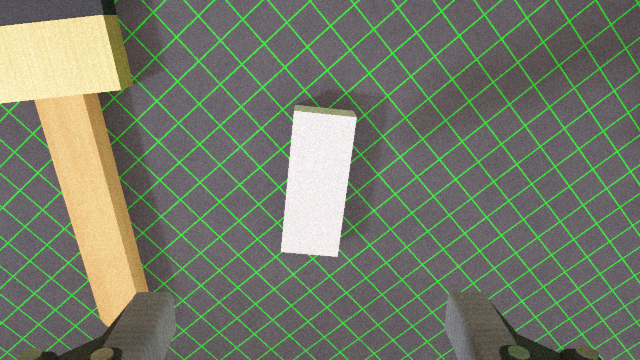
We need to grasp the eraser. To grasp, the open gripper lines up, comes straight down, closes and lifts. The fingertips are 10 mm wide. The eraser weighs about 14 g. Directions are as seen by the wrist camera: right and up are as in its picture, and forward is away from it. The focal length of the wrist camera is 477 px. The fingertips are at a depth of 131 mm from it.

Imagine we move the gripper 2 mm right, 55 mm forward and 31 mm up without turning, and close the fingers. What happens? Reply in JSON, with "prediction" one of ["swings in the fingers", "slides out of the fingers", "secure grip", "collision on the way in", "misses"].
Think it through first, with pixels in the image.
Open fingertips: (223, 191) and (413, 192)
Their height above the table: 15 mm
Way in: clear.
Between the pads: nothing. They close 3 mm short of it.
Answer: {"prediction": "misses"}
